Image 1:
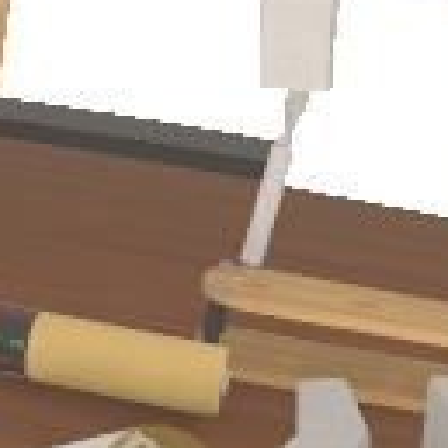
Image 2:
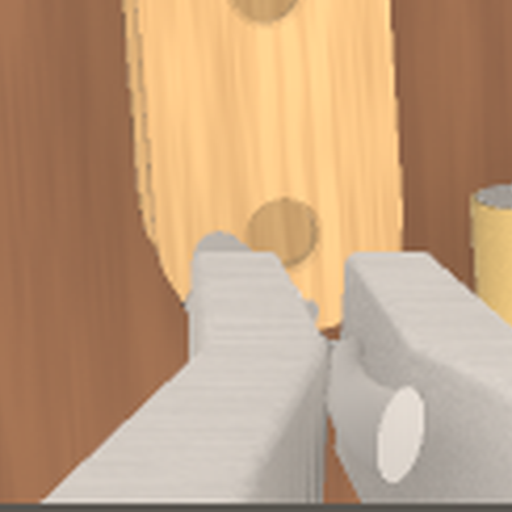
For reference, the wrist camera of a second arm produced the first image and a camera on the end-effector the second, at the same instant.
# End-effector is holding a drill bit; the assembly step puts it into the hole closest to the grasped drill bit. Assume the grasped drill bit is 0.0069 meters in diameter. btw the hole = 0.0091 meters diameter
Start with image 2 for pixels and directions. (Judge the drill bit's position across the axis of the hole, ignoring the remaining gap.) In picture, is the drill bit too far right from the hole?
No
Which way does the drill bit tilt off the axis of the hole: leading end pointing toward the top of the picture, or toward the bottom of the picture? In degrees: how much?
6 degrees down
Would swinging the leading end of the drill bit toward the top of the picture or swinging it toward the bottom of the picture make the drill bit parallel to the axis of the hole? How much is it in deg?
6 degrees up
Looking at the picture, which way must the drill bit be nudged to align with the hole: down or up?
Up
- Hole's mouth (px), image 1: [249, 281]
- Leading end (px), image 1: [250, 262]
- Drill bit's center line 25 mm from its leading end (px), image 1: [272, 186]
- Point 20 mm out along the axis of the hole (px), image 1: [260, 217]
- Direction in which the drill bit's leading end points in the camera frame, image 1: [-0.26, 0.93, 0.27]
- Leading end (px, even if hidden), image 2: [218, 256]
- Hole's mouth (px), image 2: [284, 236]
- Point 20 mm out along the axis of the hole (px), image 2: [318, 276]
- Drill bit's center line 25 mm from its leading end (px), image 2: [251, 289]
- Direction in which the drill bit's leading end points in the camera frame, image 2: [0.00, 0.01, 1.00]
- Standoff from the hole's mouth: 3.3 mm
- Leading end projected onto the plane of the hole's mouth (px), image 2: [214, 250]
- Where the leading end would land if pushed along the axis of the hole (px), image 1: [248, 272]
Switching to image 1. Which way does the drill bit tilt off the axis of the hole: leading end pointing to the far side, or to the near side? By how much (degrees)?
0 degrees
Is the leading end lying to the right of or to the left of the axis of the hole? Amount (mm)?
0.8 mm left
